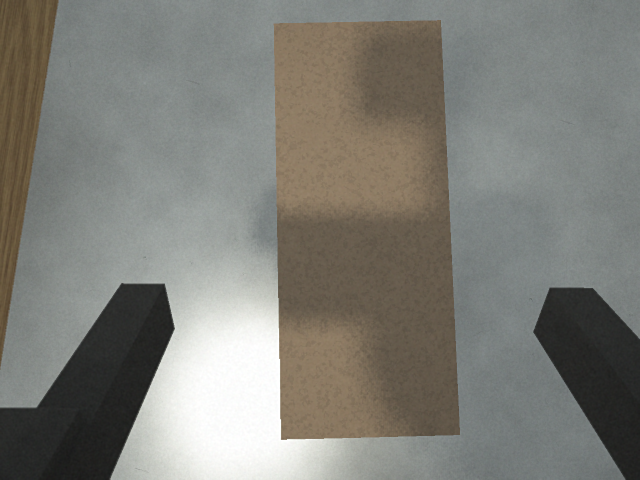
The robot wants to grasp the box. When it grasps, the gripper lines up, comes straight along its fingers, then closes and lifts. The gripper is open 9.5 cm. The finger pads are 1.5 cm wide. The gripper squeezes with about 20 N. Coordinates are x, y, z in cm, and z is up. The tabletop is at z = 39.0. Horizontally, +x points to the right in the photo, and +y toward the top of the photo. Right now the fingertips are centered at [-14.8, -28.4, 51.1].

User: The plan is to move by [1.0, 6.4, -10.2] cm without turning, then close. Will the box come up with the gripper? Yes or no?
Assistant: Yes

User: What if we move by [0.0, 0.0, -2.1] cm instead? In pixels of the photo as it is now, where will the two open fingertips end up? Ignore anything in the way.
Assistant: [194, 300] and [504, 303]

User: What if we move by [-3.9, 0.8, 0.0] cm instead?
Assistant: [19, 273] and [390, 277]

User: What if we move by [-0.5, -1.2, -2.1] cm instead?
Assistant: [176, 339] and [489, 342]

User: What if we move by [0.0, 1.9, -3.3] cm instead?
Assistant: [206, 240] and [486, 243]

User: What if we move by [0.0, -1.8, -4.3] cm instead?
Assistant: [211, 346] and [478, 349]

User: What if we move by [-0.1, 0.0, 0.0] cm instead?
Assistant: [167, 306] and [537, 310]

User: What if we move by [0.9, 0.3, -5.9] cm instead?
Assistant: [246, 285] and [484, 287]
